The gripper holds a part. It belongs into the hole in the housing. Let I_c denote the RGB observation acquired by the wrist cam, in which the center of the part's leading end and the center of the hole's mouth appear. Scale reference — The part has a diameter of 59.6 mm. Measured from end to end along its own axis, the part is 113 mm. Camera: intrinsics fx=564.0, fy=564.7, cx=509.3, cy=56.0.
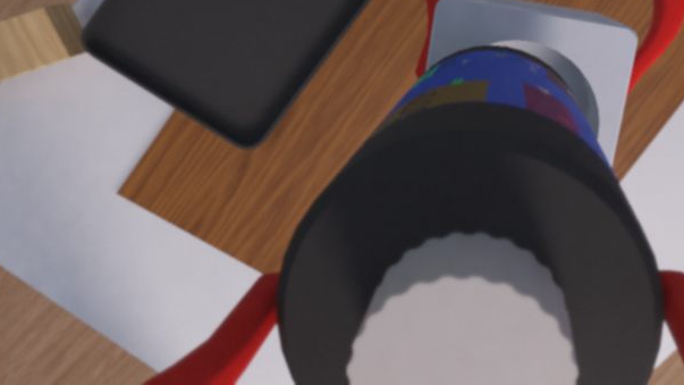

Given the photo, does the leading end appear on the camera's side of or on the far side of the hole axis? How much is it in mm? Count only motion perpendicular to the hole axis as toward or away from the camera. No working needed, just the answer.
camera's side, 1.2 mm
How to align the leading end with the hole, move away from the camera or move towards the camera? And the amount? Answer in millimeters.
away, 1.2 mm
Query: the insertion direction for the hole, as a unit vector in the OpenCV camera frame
[0.00, -0.15, 0.99]
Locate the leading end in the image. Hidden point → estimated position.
(491, 134)
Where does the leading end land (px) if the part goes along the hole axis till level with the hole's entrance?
(493, 119)
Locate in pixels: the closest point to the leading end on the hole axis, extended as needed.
(516, 138)
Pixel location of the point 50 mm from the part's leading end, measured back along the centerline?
(484, 193)
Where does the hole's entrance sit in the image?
(515, 123)
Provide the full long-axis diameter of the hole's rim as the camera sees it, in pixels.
168 px
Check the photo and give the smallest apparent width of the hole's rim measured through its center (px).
162 px
